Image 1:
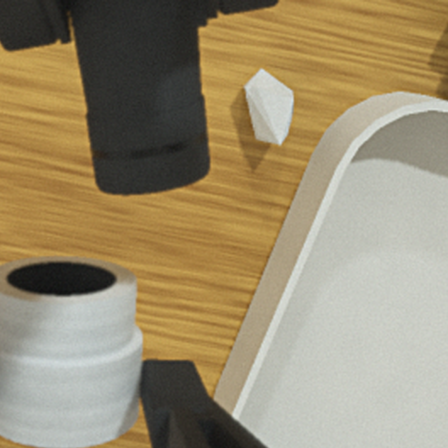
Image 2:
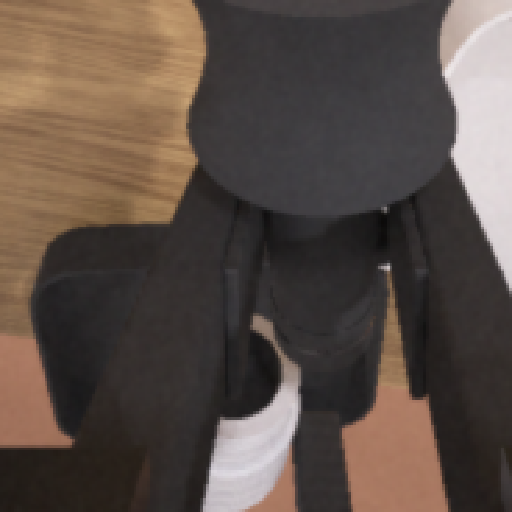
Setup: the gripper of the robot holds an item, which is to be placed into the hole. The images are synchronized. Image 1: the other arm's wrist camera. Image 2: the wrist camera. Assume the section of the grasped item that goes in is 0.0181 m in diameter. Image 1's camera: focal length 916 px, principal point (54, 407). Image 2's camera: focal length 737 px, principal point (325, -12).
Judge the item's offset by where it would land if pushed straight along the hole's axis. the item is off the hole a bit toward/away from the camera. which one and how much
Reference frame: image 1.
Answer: toward, 1 mm
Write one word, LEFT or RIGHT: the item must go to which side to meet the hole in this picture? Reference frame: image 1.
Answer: LEFT
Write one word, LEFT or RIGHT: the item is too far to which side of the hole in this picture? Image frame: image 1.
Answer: RIGHT
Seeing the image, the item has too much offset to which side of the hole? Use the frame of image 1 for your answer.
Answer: The right
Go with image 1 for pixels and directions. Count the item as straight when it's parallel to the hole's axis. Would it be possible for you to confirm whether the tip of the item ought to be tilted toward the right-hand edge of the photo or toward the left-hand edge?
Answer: It ought to be tilted toward the left-hand edge.
